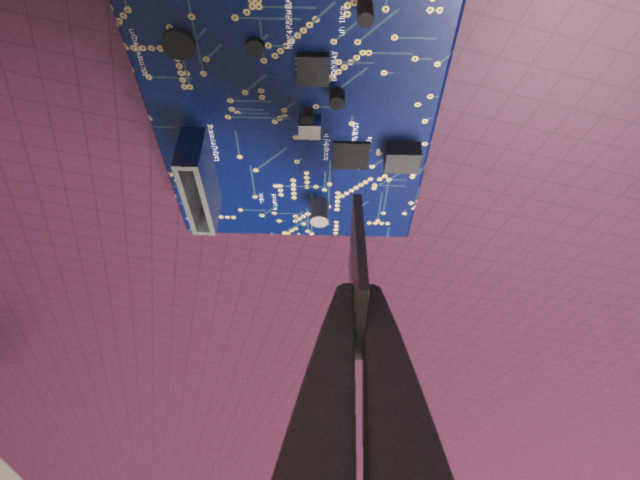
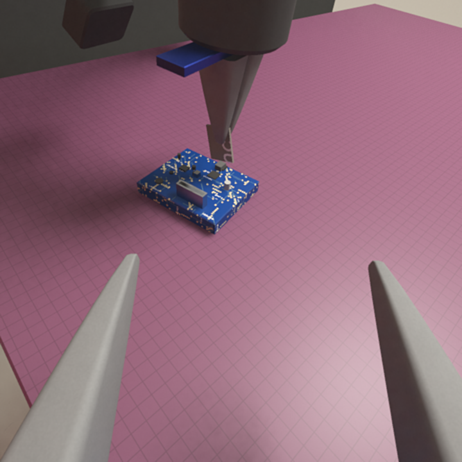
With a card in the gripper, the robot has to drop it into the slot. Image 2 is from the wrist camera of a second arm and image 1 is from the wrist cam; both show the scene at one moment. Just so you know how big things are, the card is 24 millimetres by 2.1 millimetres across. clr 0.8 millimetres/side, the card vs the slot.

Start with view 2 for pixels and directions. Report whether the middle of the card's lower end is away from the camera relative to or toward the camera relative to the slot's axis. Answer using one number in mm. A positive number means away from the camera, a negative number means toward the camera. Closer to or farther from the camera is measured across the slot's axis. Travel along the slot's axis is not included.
33.2

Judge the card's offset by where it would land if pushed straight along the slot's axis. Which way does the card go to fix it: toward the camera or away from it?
Toward the camera, 33.2 mm.

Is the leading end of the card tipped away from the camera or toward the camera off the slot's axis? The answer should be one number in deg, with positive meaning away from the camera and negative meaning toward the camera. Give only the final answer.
-8.3

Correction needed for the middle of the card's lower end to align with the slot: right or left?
Left

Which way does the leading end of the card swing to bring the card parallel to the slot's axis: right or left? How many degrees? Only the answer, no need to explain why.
Left, 9.9°

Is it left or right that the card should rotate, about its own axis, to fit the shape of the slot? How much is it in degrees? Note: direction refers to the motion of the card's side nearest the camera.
0.0°
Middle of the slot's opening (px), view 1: [195, 203]
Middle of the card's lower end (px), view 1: [354, 230]
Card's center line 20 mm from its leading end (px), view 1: [358, 286]
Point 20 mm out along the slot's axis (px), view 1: [181, 268]
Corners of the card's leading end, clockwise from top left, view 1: [353, 193], [361, 193], [356, 263], [348, 263]
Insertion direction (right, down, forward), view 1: [0.03, -0.82, 0.57]
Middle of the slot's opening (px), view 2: [191, 188]
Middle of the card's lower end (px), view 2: [222, 160]
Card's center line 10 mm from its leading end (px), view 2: [221, 150]
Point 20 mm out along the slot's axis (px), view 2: [191, 168]
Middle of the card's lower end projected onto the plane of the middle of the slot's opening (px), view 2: [221, 166]
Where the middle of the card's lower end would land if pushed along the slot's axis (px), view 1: [354, 212]

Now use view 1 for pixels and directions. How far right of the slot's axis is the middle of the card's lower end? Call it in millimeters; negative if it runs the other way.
42.2
